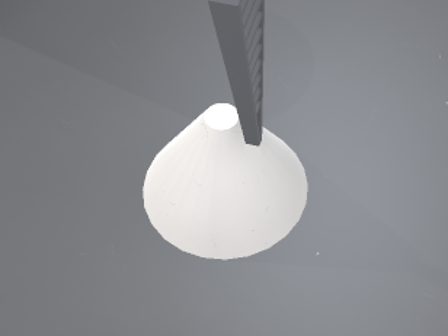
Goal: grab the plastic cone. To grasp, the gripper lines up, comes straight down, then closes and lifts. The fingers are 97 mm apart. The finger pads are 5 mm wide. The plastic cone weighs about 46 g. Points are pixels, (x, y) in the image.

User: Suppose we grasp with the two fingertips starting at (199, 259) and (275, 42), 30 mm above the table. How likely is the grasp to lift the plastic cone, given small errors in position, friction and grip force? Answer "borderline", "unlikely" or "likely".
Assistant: borderline
